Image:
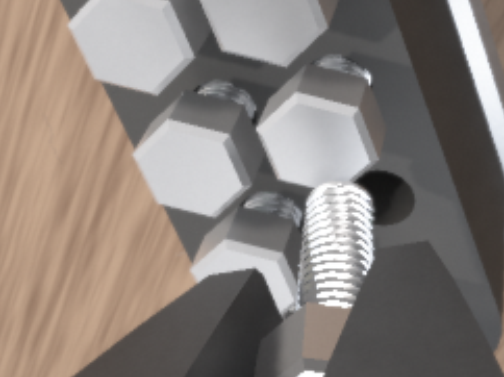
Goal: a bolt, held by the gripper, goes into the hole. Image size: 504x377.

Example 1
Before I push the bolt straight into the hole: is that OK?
Not yet. Swing the bolt's back end 9° to the left and 3° nearer to the camera, pivoting on its tip. Move the bolt 5 mm to the right and 9 mm further from the camera. Then push it straight in.
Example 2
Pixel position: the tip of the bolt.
(339, 204)
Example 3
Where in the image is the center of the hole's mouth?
(380, 198)
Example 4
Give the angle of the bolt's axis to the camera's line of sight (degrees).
43°
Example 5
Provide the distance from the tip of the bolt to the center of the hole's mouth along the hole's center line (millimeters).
14 mm
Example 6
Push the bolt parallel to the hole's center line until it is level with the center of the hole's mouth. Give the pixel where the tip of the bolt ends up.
(359, 134)
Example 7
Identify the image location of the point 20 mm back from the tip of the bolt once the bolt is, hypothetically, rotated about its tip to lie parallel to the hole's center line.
(303, 334)
